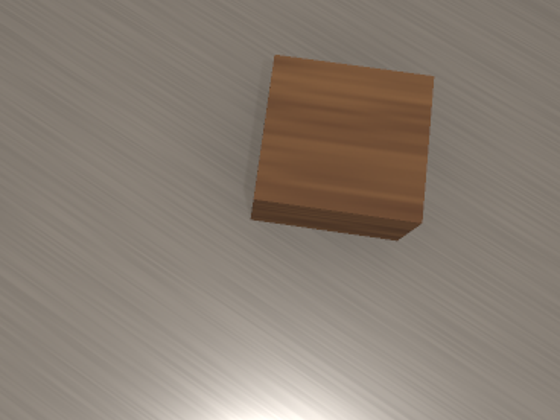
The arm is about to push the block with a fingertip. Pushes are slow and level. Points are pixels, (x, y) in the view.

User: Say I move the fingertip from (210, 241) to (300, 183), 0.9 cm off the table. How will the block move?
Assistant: It slides along with almost no turn.
